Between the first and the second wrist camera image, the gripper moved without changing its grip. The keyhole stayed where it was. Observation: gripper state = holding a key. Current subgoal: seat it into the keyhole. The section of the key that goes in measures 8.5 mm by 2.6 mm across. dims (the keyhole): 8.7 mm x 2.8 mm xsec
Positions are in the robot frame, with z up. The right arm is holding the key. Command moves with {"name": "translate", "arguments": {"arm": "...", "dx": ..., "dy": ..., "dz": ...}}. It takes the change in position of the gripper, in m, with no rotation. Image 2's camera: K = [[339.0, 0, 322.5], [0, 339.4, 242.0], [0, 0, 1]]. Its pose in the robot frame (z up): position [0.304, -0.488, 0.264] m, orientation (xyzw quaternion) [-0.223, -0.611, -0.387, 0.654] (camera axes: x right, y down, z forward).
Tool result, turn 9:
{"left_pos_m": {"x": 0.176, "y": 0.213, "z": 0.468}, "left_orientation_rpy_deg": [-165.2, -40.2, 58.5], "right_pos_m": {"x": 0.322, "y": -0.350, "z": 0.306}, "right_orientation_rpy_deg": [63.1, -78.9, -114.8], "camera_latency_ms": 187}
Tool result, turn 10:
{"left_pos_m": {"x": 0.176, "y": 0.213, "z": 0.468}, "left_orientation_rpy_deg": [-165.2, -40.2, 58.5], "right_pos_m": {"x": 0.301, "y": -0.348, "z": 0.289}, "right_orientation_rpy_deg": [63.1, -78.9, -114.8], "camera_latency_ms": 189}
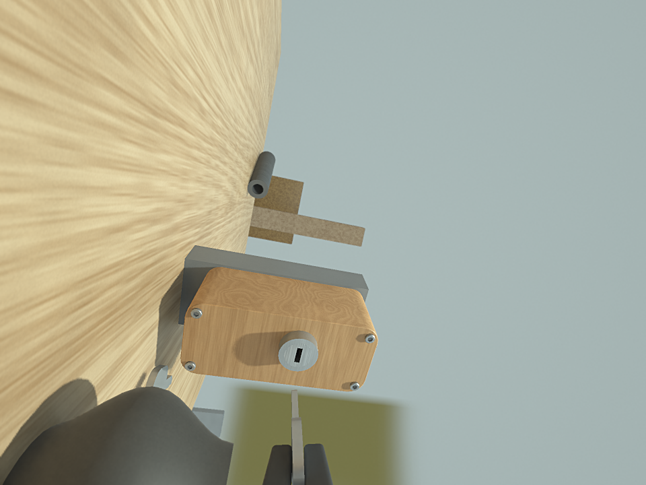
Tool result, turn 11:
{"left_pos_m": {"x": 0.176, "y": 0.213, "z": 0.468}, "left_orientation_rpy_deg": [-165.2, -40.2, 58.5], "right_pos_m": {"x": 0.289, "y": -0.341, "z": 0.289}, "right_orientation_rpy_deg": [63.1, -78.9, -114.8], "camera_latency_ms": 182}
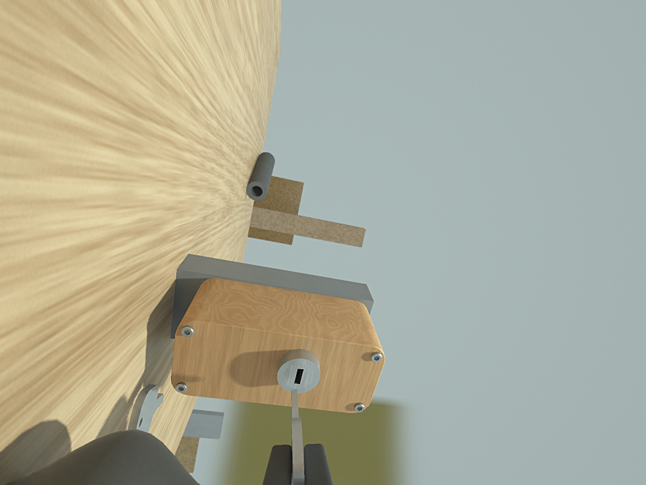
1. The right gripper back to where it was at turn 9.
{"name": "translate", "arguments": {"arm": "right", "dx": 0.033, "dy": -0.009, "dz": 0.017}}
